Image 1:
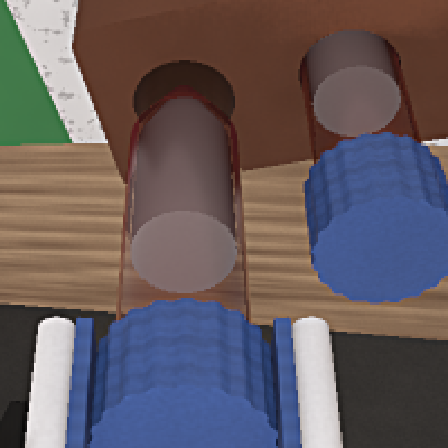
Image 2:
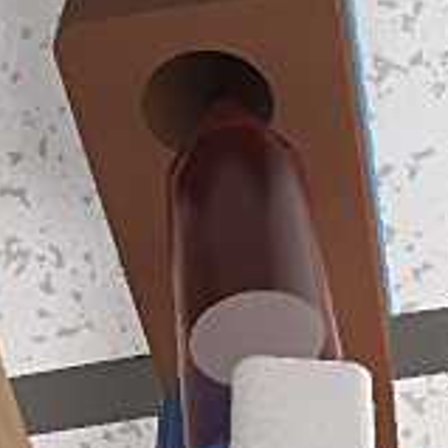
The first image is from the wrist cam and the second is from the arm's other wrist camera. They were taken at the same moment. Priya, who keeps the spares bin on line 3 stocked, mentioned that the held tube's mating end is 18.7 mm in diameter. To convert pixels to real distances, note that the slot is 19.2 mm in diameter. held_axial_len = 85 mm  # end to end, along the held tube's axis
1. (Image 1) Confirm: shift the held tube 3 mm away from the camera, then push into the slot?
Not yet. Swing the held tube's tail end 7° away from the camera, pivoting on its tip. Then make that move, and guide it straight in.
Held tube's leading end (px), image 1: x=183, y=95
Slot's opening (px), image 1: x=184, y=102
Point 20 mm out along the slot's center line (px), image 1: x=184, y=171
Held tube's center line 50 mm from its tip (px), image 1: x=183, y=267
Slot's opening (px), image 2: x=207, y=106
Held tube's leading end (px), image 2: x=225, y=112
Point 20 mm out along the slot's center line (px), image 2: x=200, y=190
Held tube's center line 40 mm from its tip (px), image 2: x=251, y=301
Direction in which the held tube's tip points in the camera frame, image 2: [-0.11, -0.78, 0.61]
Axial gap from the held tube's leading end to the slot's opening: 1 mm
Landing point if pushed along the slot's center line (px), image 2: x=225, y=106
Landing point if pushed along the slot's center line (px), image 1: x=183, y=91
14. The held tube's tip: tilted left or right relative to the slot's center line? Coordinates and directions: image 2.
Left
